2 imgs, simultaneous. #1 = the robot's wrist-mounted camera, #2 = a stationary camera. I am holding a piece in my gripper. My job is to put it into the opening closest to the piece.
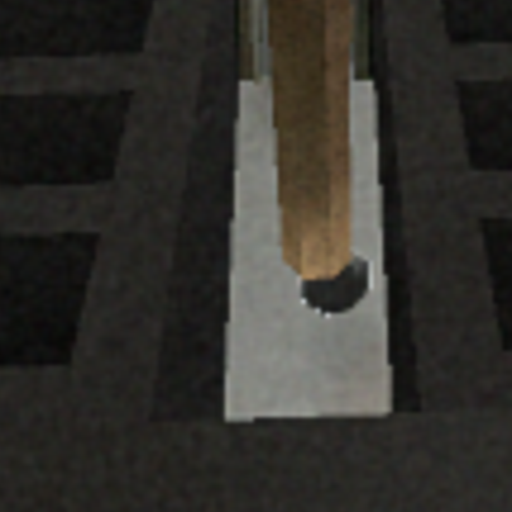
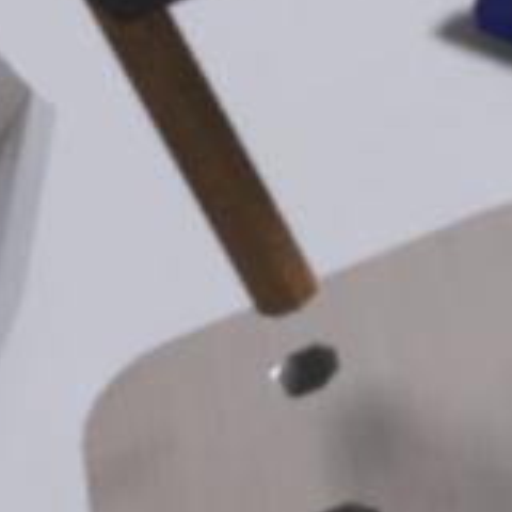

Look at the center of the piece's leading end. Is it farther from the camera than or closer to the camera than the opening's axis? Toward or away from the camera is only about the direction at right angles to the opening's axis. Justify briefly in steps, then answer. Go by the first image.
The first image: tip at (317, 247), opening at (334, 278)
The second image: tip at (288, 297), opening at (306, 370)
Let g be the gap along the axis, d the offset away from the first image's camera, and s the offset to the right in the first image
s ≈ -0.6 mm
In the first image it looks 3.2 mm out along the axis: 0.53 g + 0.85 d = 3.2
In the second image it looks 7.4 mm out along the axis: 0.78 g - 0.01 d + 0.63 s = 7.4
Solving: g = 9.9 mm, d = -2.4 mm
Answer: closer

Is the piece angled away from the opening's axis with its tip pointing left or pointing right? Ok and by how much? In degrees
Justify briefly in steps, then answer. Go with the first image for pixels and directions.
Tip at (317, 247)
30 mm back along its center line: (309, 52)
If it were straight, that would be at (254, 57)
The difference has a component of 54.0 px right
At about 11.67 px/mm, that's 54.0 / 11.67 = 4.6 mm
Its tail end leans asin(4.6 / 30) = 9° that way, so its tip points left
Answer: left, 9°
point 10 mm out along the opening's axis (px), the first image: (316, 224)
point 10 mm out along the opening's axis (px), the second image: (266, 307)
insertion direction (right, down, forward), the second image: [0.51, 0.71, 0.48]
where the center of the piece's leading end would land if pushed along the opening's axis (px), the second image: (328, 361)
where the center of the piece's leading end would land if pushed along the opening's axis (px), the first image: (335, 302)

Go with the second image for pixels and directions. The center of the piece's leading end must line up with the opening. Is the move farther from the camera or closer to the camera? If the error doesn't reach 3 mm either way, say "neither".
neither
